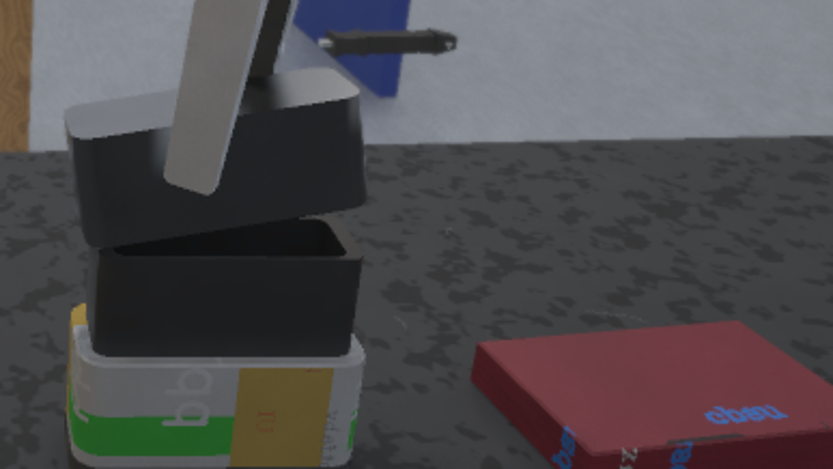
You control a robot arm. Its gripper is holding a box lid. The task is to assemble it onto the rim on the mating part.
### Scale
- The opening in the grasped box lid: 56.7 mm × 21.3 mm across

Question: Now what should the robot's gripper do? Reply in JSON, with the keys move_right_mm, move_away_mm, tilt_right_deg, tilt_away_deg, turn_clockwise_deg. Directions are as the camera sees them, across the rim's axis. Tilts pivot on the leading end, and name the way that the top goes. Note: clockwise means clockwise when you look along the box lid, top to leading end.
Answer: {"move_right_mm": 1.8, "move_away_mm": -2.1, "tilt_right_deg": 10, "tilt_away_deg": -2, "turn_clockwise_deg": 1}
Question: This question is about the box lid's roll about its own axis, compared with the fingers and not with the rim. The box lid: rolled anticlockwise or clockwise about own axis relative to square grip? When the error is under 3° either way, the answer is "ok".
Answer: Anticlockwise
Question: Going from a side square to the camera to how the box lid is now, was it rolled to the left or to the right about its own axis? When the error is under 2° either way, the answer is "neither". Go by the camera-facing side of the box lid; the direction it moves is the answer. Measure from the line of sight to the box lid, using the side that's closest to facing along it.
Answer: Right
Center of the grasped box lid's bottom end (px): (218, 207)
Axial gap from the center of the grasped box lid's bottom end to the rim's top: 5.6 mm
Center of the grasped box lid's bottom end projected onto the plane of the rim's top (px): (215, 231)
